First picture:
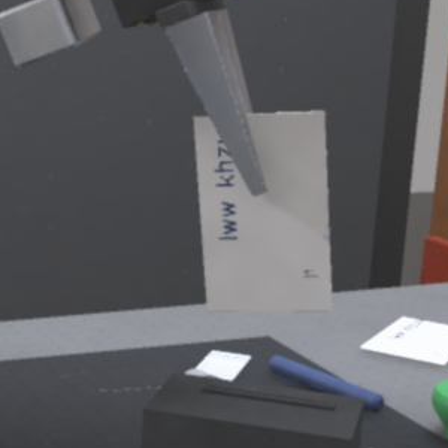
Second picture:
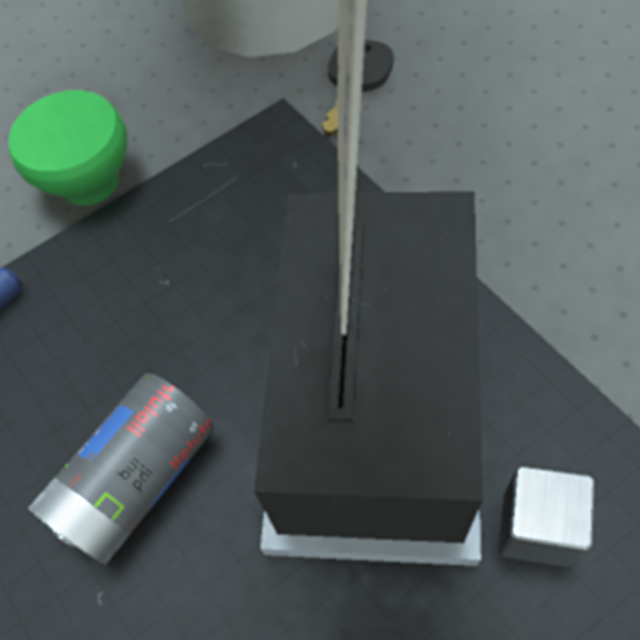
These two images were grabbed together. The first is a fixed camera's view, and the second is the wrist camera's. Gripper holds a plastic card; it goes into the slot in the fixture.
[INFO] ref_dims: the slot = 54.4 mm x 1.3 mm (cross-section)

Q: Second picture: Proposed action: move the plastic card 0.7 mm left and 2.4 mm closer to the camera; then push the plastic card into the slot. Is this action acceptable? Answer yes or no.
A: No. That move goes the wrong way. Tilt the plastic card's tail end 4° left and 7° farther from the camera, pivoting on its tip. Twist it 4° clockwise, as seen from its tail end. Shift the plastic card 0.7 mm left and 2.4 mm farther from the camera. Then push it straight in.
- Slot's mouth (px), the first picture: (268, 394)
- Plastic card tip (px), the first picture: (269, 311)
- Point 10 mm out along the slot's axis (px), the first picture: (270, 373)
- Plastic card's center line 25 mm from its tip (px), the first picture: (266, 255)
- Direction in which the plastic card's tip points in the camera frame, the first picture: [0.08, 0.95, 0.29]
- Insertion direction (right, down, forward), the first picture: [-0.05, 0.97, 0.24]
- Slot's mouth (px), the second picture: (346, 310)
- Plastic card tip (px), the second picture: (341, 208)
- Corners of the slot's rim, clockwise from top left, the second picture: (349, 227), (354, 227), (343, 404), (337, 404)
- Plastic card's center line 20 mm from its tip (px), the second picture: (343, 135)
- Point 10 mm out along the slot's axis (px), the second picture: (344, 286)
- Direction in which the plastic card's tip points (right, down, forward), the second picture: [0.02, 0.29, 0.96]
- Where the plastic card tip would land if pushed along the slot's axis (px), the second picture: (350, 318)
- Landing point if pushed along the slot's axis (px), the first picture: (262, 394)
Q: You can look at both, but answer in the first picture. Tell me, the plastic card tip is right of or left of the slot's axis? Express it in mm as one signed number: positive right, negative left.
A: -2.4
